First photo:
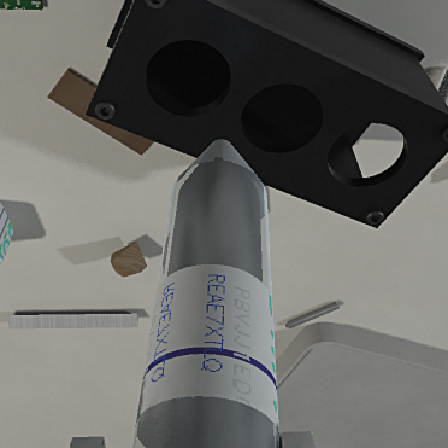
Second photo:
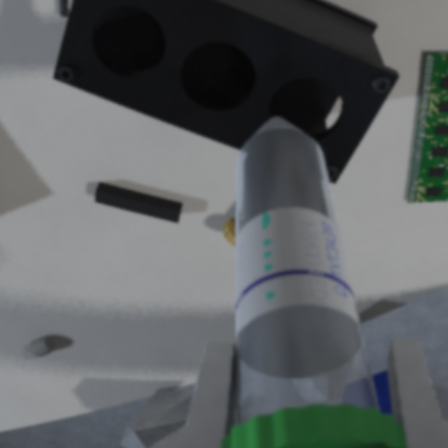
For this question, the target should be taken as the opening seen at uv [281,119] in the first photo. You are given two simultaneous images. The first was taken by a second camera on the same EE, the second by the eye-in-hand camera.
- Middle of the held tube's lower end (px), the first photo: (221, 148)
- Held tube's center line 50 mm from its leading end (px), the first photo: (215, 270)
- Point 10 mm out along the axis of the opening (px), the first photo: (285, 136)
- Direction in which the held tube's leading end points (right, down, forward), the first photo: [0.07, -0.61, 0.79]
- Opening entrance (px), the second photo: (218, 77)
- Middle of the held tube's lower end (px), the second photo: (276, 125)
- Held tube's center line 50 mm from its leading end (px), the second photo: (286, 222)
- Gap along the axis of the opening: 25.8 mm
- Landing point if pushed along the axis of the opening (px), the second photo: (277, 90)
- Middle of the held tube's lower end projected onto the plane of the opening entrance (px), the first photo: (219, 104)
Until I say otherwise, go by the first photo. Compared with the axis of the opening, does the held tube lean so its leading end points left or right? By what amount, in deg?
Right, 3 deg
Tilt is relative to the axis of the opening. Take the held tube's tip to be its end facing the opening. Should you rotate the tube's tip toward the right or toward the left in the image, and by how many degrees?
Toward the left, 3°
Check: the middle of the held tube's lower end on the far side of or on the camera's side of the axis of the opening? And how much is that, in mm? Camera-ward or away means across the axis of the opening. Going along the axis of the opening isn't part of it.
Camera's side, 9.8 mm
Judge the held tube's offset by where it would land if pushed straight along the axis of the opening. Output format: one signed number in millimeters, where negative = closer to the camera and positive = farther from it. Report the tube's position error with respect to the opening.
-9.8
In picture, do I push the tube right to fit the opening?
Yes
